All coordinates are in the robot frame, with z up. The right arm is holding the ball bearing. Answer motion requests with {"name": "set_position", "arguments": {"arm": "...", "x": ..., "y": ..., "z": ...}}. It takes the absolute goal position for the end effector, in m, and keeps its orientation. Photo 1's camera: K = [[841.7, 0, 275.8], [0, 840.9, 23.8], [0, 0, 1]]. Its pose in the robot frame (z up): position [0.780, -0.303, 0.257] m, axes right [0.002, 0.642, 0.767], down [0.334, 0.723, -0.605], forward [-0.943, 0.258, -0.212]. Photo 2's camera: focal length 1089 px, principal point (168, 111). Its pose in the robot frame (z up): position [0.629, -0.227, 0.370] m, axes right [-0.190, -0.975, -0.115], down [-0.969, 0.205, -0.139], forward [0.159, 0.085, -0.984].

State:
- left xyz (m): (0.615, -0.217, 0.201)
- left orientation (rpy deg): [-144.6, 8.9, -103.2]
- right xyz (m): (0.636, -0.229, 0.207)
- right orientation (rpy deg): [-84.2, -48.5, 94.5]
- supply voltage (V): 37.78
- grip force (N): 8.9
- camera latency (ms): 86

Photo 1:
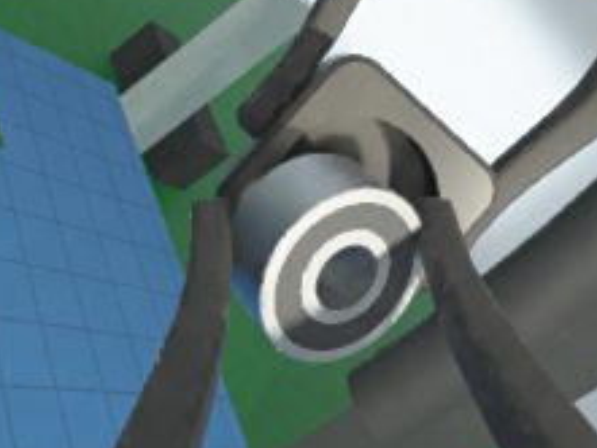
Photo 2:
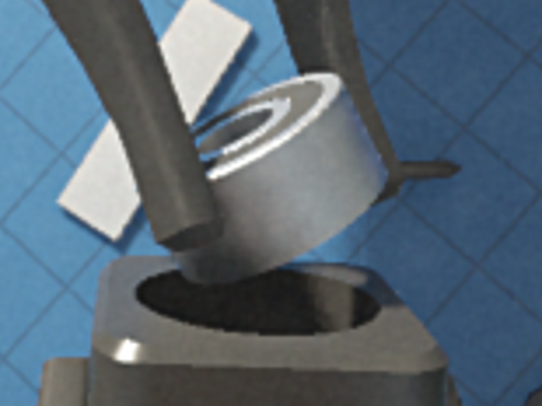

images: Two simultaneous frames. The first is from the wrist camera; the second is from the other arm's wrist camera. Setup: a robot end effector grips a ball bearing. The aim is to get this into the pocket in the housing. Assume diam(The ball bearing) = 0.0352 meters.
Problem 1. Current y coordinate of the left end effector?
-0.217
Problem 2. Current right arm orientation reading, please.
[-84.2, -48.5, 94.5]
